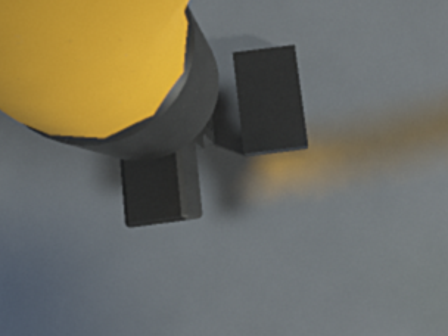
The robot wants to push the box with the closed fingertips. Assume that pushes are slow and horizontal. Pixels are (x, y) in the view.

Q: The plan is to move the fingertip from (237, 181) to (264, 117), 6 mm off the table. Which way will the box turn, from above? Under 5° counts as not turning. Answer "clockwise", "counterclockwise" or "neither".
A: neither
